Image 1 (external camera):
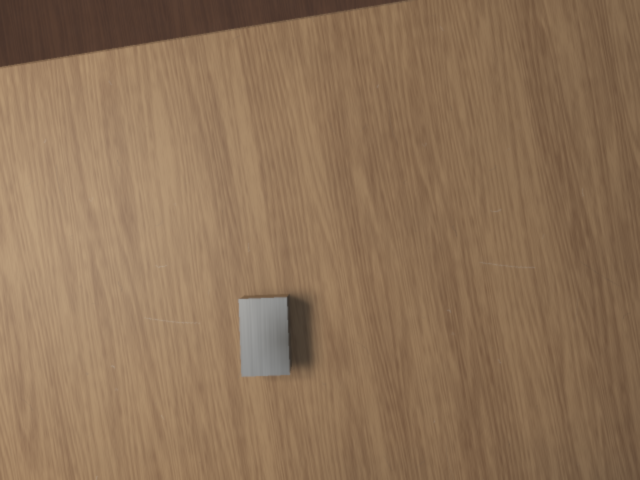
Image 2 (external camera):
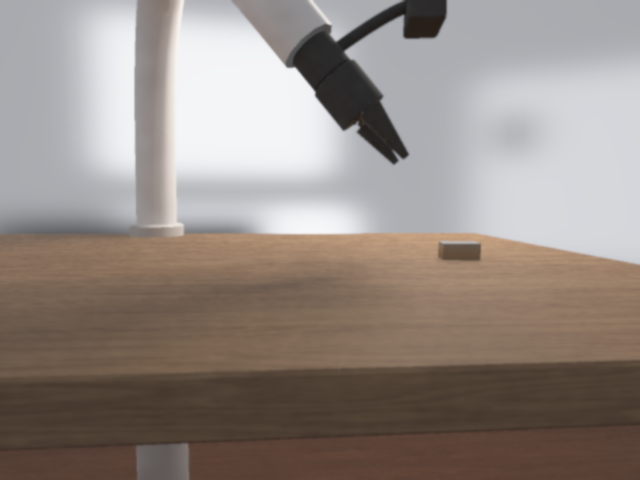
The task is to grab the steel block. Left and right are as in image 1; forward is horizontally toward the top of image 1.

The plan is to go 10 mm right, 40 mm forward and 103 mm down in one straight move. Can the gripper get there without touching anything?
Yes
